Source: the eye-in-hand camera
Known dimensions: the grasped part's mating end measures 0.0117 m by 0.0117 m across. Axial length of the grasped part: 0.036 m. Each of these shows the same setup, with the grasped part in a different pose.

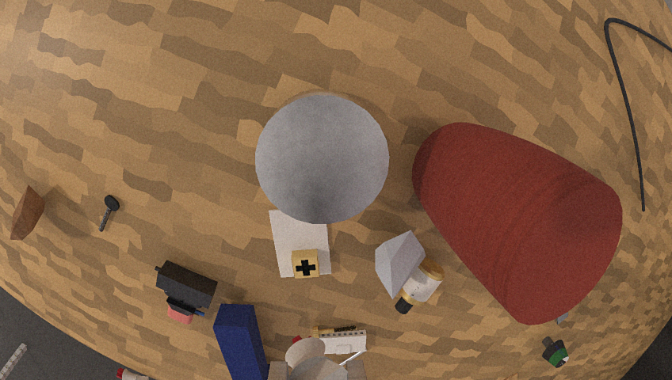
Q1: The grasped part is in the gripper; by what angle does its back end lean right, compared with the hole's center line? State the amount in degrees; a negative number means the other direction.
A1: 10

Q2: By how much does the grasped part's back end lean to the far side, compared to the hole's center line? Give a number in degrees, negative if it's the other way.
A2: -19

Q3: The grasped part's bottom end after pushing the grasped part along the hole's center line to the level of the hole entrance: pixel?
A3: (304, 271)

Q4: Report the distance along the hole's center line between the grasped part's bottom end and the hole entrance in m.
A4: 0.0593 m

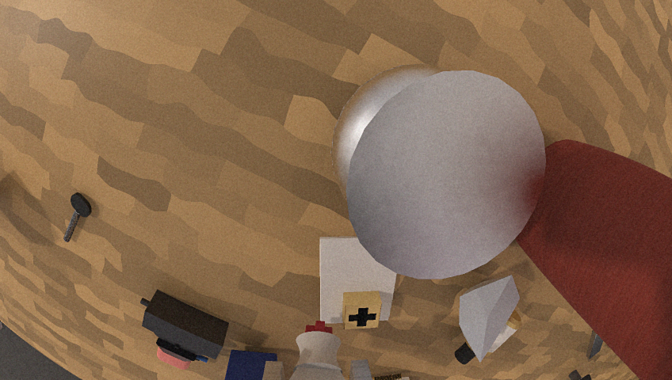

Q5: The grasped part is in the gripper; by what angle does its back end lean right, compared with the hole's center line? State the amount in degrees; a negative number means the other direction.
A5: -3

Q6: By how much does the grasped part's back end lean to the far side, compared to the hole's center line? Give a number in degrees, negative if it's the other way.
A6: 2

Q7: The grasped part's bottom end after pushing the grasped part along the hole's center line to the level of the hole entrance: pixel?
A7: (318, 327)

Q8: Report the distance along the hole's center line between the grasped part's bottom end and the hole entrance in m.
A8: 0.0004 m
